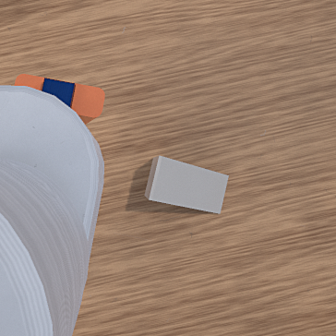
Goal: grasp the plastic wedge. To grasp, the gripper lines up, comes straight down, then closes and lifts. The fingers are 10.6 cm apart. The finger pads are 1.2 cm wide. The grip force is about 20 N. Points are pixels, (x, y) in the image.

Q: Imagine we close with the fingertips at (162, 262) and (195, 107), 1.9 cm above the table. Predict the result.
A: It's held firmly, and lifts cleanly.
